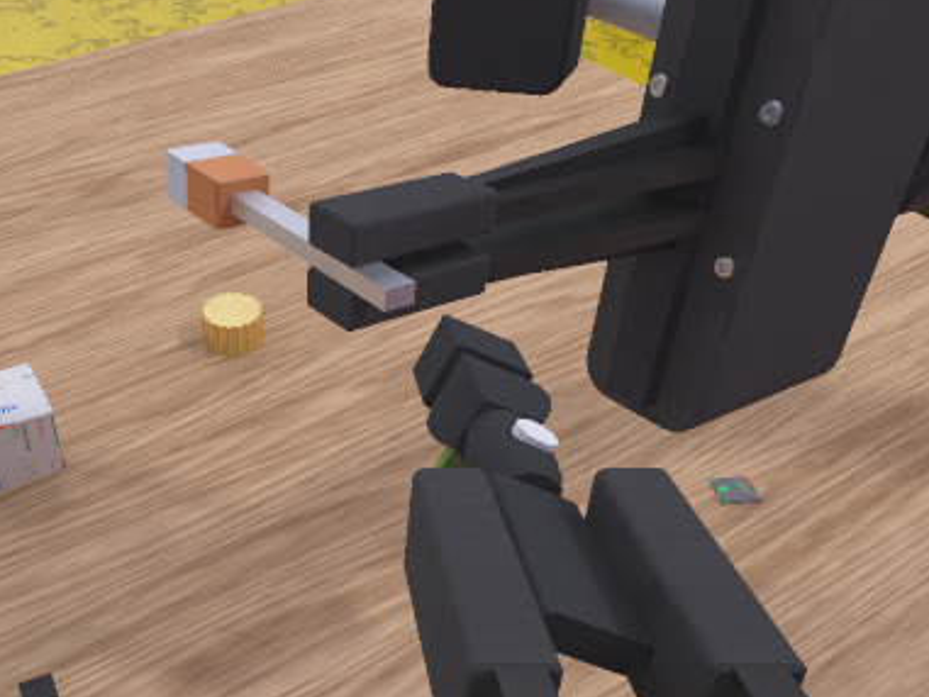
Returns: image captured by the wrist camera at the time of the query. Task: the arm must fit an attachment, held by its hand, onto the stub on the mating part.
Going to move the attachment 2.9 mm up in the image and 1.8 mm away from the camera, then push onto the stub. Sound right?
Not yet. Swing the attachment's back end 14° up in the image and 26° away from the camera, pivoting on its leading end. Twist it 24° counterclockwise, as seen from its back end. Then make that move, and push it straight on.
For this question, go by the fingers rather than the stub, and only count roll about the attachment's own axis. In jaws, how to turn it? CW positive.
-23°
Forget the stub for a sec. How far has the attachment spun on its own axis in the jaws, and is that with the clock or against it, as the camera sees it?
23 degrees with the clock
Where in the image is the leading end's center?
(463,357)
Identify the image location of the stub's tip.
(400,297)
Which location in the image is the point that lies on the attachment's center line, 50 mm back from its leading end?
(543,536)
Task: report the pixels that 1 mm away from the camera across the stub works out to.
4.1
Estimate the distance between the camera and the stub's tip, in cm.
17.2 cm
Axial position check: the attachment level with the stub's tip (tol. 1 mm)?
No
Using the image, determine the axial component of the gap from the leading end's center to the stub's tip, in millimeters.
21.6 mm
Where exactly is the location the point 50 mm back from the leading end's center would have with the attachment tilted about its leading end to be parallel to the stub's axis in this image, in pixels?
(724,524)
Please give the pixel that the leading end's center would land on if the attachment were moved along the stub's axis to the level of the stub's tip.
(384,307)
